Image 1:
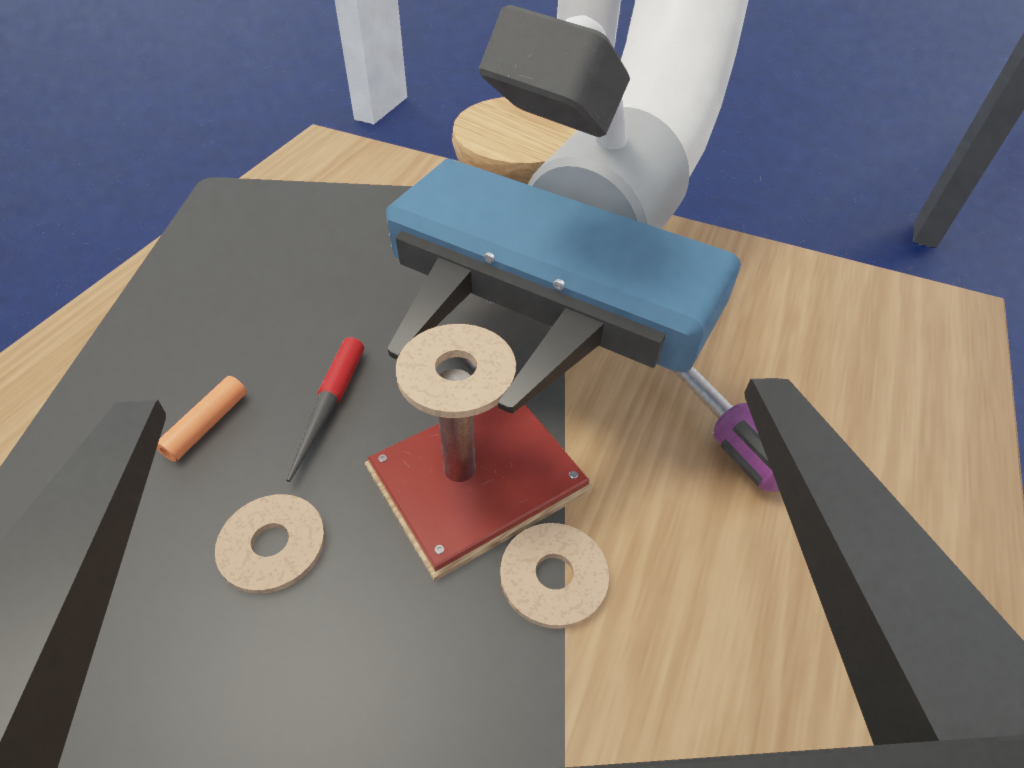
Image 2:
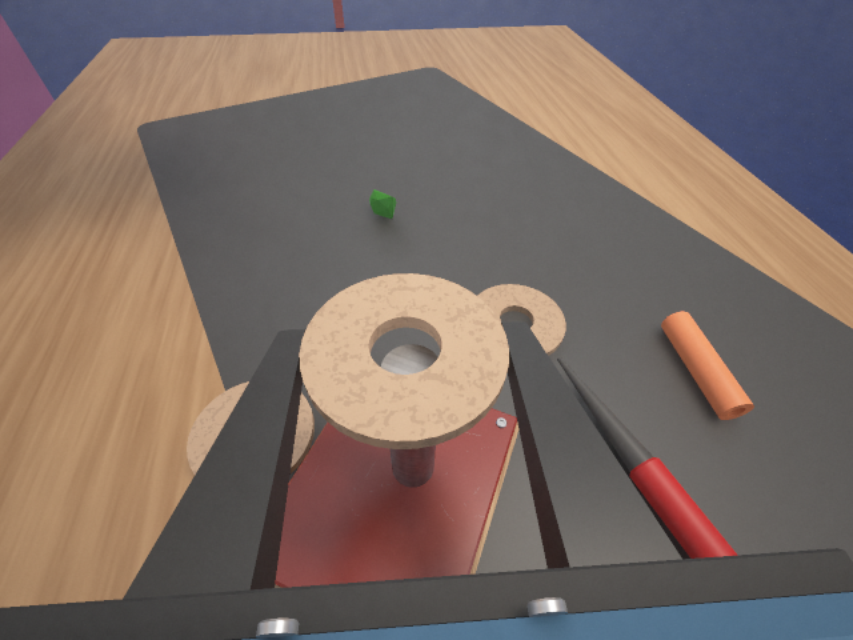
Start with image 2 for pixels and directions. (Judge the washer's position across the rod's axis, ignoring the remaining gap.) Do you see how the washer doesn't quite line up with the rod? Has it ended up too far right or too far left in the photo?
It's ended up too far left.
